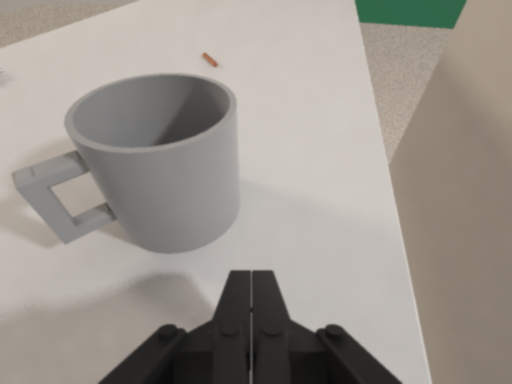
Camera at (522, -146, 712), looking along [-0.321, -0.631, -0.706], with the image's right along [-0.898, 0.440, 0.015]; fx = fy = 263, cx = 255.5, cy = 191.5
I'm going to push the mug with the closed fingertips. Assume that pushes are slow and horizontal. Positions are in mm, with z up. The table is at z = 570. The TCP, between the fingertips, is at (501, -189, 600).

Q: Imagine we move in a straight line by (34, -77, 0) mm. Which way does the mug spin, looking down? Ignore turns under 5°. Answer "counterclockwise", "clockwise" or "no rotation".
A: clockwise

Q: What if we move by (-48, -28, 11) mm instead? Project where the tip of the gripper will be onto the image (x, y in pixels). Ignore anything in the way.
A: (311, 202)
